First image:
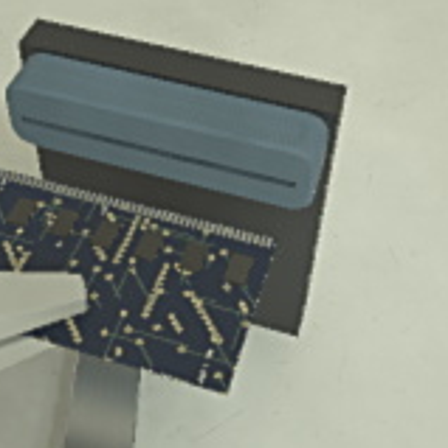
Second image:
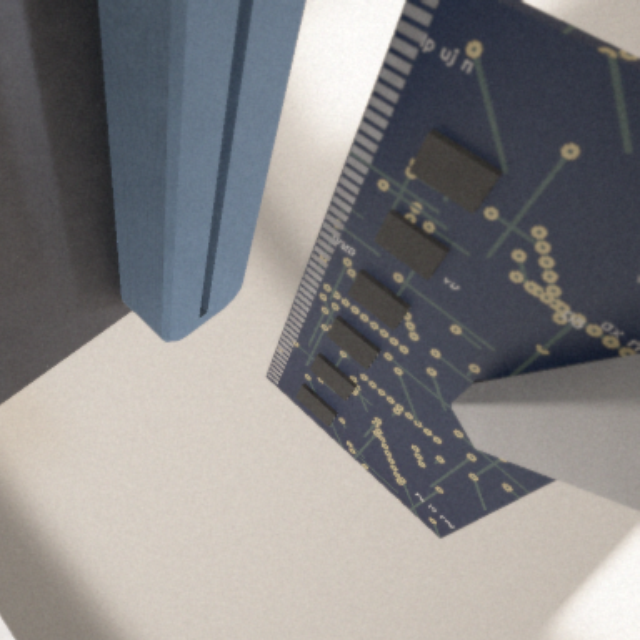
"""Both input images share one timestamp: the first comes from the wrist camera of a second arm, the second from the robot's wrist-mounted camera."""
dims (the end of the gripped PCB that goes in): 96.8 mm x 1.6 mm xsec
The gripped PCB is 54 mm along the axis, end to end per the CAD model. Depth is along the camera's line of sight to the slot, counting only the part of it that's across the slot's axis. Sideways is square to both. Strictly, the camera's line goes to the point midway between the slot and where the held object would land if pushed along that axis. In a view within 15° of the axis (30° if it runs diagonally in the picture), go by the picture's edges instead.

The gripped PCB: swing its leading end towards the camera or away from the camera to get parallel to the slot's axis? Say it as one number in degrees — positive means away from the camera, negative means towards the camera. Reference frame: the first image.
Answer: -0.1
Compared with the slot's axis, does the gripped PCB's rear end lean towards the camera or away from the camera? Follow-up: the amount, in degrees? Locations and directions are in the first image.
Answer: 0.1° towards
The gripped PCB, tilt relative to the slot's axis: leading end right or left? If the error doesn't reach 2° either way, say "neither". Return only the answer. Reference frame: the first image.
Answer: neither
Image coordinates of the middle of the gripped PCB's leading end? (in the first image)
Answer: (129, 202)
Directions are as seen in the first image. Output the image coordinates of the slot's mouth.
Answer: (154, 151)
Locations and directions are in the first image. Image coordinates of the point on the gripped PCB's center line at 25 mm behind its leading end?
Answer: (98, 263)
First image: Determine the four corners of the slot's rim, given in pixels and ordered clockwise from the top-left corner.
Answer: (24, 116), (292, 181), (291, 187), (25, 123)
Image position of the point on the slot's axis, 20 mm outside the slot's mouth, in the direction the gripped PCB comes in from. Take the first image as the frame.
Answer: (132, 193)
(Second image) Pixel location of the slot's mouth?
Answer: (222, 175)
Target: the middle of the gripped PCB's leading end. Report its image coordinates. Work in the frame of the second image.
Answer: (314, 249)
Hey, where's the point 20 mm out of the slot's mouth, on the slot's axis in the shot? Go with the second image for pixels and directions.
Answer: (298, 234)
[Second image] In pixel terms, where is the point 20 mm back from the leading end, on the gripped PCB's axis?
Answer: (403, 319)
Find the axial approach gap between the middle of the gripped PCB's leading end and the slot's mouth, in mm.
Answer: 24.1
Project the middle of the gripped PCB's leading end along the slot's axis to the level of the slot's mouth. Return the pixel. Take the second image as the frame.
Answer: (222, 177)
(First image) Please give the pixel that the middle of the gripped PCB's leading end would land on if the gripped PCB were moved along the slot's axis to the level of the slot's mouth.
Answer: (155, 151)
